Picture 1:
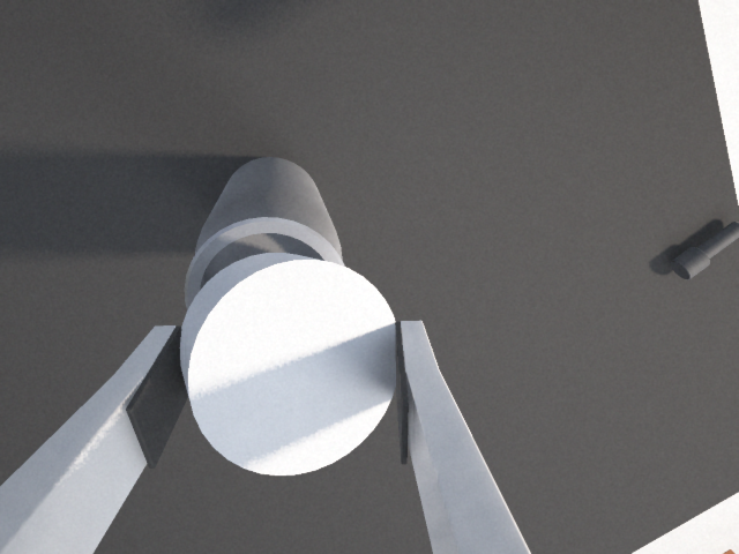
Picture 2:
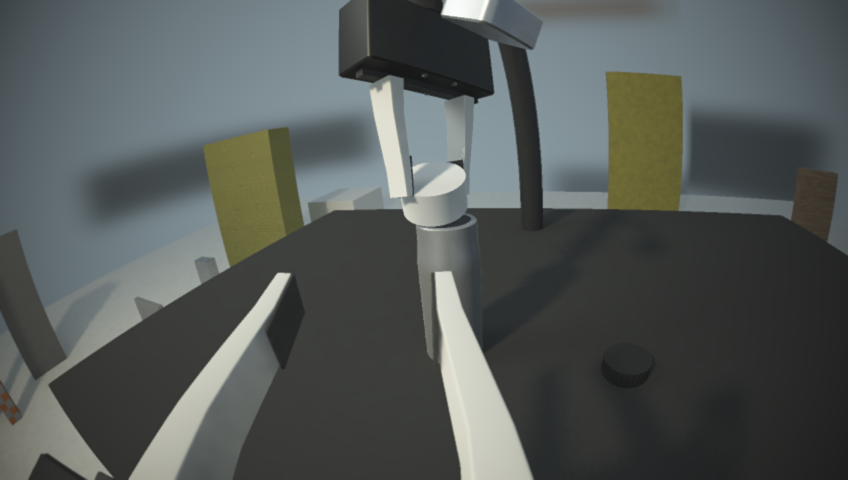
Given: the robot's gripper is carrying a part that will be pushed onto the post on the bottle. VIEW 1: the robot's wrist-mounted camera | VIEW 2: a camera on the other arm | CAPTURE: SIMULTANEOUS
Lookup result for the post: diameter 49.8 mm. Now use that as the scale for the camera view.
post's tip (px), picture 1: x=269, y=297
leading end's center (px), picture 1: x=275, y=342
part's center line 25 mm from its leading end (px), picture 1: x=302, y=365
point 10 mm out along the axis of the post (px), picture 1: x=269, y=311
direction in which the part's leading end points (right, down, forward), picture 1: [-0.44, -0.11, 0.89]
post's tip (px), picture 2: x=446, y=220
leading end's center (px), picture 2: x=435, y=206
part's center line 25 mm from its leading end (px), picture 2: x=431, y=180
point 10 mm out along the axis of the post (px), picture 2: x=445, y=208
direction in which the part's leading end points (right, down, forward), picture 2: [0.14, 0.76, 0.63]
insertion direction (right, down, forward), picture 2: [0.09, 0.94, 0.32]
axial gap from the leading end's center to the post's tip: 10.4 mm
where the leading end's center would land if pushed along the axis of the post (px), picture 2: x=436, y=218
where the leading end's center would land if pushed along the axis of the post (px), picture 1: x=275, y=326

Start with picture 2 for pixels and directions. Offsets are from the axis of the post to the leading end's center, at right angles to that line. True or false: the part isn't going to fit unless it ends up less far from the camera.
True

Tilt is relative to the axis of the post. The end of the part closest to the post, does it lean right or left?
It leans right.

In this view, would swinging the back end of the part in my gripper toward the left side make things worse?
Yes

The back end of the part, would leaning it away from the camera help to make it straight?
Yes

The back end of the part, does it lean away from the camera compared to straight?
No

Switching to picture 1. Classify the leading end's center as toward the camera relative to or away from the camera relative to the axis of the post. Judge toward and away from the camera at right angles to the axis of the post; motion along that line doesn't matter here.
away
